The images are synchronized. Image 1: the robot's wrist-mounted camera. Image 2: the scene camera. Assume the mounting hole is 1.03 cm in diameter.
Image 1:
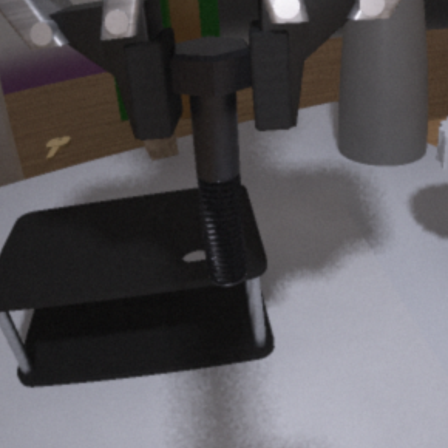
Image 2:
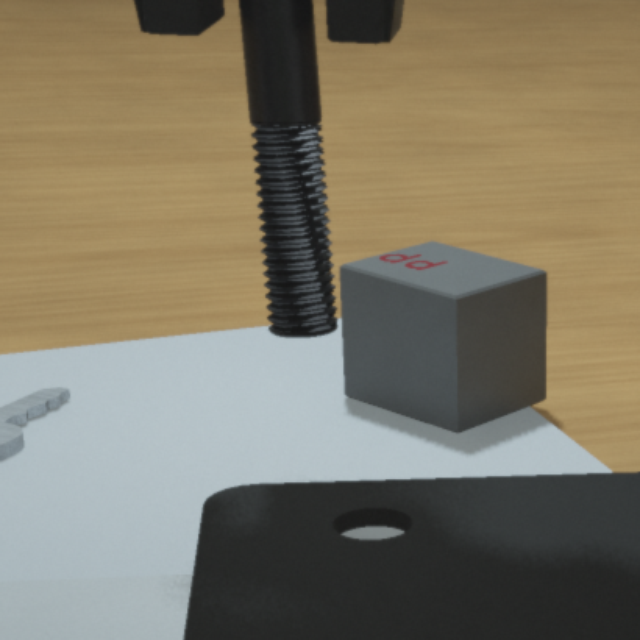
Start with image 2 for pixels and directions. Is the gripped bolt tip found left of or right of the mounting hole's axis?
left
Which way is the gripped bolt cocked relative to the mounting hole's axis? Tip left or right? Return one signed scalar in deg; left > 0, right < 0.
-1.9
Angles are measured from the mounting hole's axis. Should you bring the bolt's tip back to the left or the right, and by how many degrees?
The left, 1.9°
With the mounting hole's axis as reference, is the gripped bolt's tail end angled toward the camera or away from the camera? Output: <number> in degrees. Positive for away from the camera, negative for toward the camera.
4.0
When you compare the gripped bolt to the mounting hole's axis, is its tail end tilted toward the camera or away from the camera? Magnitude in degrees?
4.0 degrees away
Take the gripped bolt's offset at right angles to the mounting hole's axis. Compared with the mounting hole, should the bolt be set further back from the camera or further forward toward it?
Further forward
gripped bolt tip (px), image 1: [227, 274]
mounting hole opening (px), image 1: [196, 253]
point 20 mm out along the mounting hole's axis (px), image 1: [187, 198]
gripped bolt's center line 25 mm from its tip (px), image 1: [219, 188]
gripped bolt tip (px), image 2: [303, 330]
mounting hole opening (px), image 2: [372, 523]
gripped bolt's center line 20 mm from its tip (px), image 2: [291, 189]
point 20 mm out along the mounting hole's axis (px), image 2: [367, 377]
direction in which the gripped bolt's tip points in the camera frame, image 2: [-0.01, 0.93, 0.36]
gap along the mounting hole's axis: 15 mm
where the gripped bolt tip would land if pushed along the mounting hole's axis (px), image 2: [308, 429]
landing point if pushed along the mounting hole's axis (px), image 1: [233, 319]
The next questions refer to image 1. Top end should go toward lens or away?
away
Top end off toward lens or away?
toward
